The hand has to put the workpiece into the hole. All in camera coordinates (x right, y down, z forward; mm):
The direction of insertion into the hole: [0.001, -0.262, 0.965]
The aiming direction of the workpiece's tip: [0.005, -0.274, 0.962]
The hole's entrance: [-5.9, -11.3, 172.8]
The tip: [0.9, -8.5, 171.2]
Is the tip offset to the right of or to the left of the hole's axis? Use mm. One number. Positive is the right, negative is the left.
+6.8
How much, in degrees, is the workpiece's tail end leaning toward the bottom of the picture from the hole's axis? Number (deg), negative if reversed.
+1
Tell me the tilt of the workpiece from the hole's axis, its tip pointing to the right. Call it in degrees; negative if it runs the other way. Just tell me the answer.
0
